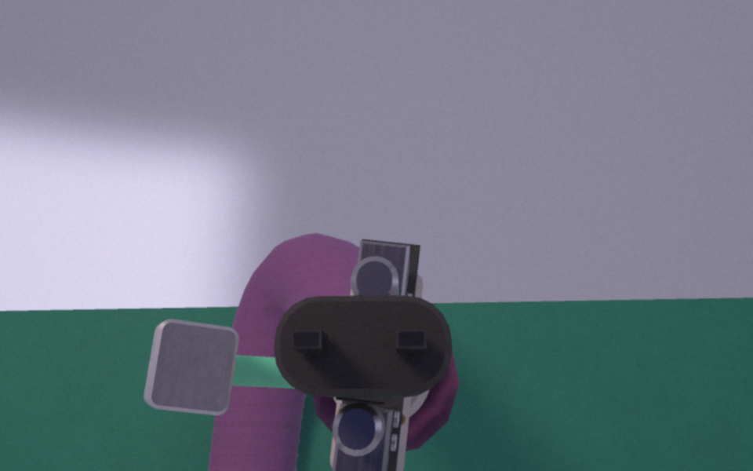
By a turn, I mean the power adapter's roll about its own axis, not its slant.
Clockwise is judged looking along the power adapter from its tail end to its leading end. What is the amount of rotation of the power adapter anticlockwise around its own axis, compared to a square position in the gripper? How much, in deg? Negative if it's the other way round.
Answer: -7
